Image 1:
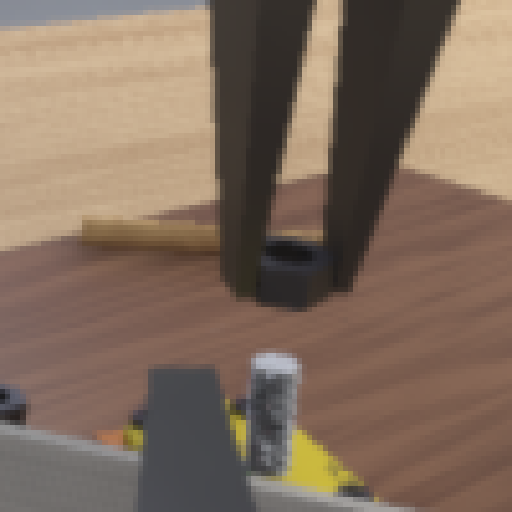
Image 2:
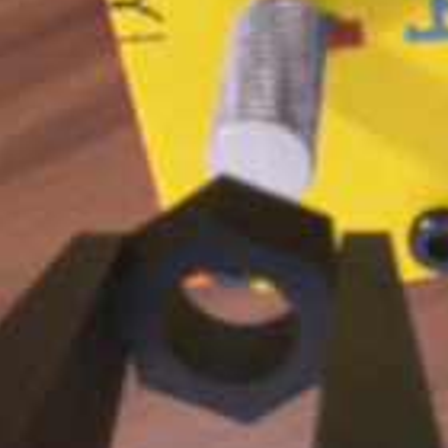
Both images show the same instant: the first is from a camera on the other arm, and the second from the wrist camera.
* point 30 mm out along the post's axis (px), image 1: (292, 179)
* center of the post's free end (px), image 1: (275, 362)
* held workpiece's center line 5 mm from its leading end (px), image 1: (287, 263)
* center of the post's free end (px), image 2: (260, 165)
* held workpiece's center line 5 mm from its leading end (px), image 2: (233, 313)
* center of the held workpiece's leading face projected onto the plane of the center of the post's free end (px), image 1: (276, 362)
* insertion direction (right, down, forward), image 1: [-0.08, 0.91, 0.41]
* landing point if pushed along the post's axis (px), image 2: (258, 164)
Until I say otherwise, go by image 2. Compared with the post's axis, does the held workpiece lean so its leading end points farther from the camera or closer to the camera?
farther
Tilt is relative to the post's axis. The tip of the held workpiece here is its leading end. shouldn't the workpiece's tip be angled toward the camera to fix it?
yes
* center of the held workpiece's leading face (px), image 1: (283, 292)
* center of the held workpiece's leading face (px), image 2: (242, 270)
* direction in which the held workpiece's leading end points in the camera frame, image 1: [-0.13, 0.85, 0.51]
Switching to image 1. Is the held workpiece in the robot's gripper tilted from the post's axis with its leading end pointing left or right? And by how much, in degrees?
3.5° left
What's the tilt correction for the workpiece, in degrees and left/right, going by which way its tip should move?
3.5° right
